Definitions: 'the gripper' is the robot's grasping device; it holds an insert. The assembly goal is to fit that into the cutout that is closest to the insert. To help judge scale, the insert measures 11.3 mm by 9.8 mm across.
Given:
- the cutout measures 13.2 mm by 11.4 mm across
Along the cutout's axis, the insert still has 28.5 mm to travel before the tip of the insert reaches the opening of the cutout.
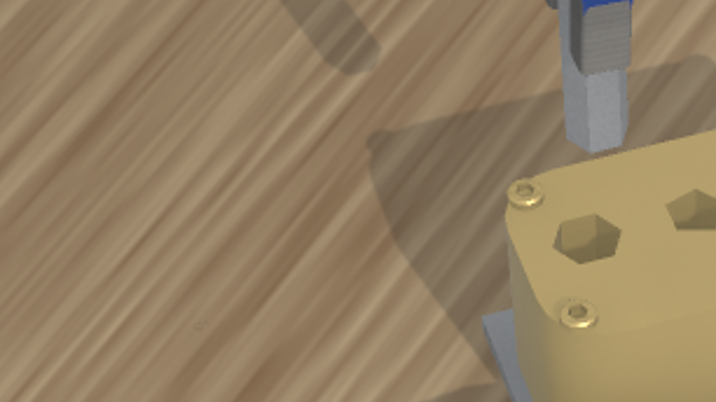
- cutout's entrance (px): (587, 238)
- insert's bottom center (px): (597, 134)
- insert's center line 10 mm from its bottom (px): (595, 91)
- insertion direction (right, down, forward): [0.01, 0.65, 0.76]
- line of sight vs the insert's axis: 46.5°
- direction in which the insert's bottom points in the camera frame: [0.01, 0.65, 0.76]
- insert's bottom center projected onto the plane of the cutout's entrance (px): (603, 249)
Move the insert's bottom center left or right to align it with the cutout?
left
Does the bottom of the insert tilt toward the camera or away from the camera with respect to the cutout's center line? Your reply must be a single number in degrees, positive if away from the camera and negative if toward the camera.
0.0
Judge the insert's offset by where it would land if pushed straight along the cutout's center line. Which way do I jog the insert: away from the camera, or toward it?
away
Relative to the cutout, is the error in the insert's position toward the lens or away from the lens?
Toward the lens
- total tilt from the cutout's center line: 0.0°
